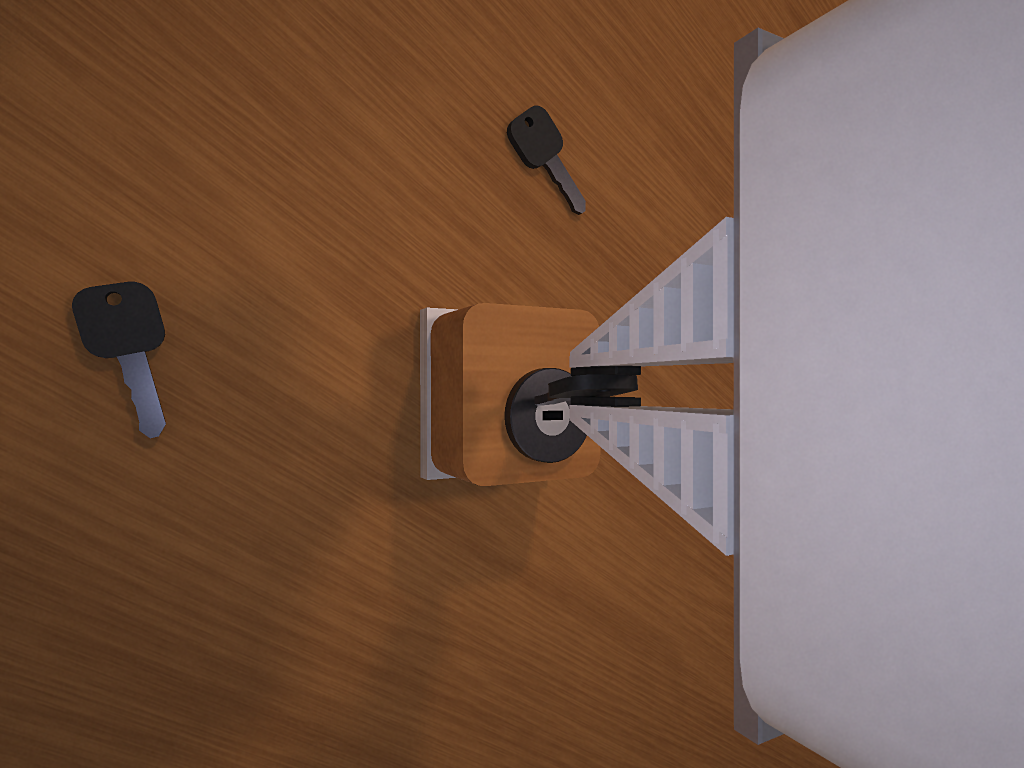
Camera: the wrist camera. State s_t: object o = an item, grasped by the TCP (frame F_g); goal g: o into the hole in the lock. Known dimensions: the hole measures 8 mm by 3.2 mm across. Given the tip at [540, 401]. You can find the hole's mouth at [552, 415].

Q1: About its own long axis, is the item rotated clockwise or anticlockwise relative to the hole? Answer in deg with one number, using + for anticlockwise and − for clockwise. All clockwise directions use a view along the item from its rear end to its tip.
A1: 0
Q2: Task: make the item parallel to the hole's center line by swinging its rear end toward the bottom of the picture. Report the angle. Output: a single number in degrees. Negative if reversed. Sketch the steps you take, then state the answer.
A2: Tip at [540, 401]
30 mm back along its center line: [582, 389]
If it were straight, that would be at [595, 403]
The difference has a component of 13.5 px toward the top of the picture
At about 3.61 px/mm, that's 13.5 / 3.61 = 3.7 mm
Its rear end leans asin(3.7 / 30) = 7° that way, so its tip points toward the bottom of the picture
Final answer: 7
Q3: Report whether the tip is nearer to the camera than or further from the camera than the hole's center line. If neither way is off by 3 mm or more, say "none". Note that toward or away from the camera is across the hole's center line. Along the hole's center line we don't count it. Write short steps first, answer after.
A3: Tip at [540, 401], hole at [552, 415]
Gap along the axis ≈ 1.5 mm
Pushed straight in, it lands at [537, 401]
Its miss has a component of 16.0 px nearer to the camera
Scale that way ≈ 2.61 px/mm
Offset = 16.0 / 2.61 = 6.1 mm
Final answer: Nearer
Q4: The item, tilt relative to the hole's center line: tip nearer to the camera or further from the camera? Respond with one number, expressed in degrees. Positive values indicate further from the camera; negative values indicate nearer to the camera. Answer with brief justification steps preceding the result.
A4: Tip at [540, 401]
30 mm back along its center line: [582, 389]
If it were straight, that would be at [595, 403]
The difference has a component of 12.2 px nearer to the camera
At about 2.97 px/mm, that's 12.2 / 2.97 = 4.1 mm
Its rear end leans asin(4.1 / 30) = 8° that way, so its tip points further from the camera
Final answer: 8
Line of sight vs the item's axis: 24°
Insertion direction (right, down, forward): [-0.47, 0.00, 0.88]
